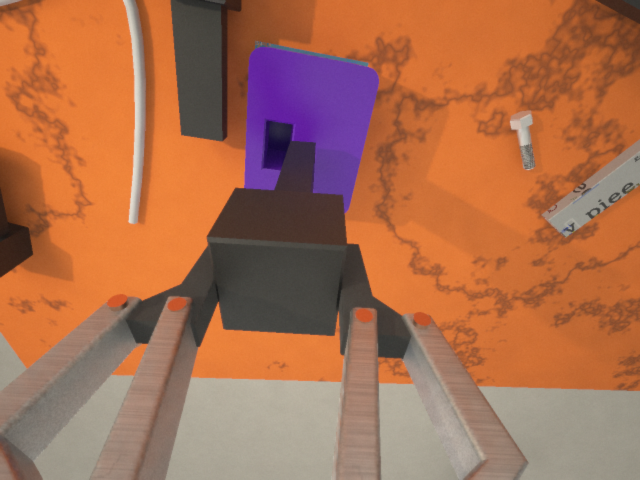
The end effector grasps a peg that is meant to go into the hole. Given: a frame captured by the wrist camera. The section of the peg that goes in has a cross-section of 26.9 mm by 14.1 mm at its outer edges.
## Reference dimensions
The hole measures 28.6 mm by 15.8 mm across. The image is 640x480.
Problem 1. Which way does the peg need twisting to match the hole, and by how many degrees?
Clockwise, 6°
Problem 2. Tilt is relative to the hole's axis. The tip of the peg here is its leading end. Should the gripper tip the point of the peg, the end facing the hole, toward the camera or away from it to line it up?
Away from it
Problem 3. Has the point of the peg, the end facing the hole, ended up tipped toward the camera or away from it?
Toward the camera
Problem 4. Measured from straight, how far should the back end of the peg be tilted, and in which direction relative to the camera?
3°, toward the camera
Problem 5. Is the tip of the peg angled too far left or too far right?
Too far right
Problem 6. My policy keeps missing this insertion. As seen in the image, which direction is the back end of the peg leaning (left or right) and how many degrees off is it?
Left, 6 degrees
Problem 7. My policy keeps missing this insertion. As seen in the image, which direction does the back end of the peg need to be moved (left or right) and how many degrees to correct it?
Right, 6 degrees
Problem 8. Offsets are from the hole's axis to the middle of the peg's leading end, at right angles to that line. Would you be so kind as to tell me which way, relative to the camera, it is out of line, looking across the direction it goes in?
Away from the camera
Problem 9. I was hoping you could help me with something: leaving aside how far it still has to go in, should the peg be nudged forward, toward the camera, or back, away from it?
forward
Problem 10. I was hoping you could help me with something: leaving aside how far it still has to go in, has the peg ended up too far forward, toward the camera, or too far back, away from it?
back
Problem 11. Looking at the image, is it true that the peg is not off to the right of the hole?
No
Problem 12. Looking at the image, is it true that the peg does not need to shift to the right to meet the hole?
Yes
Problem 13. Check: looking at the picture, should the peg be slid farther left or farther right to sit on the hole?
Farther left
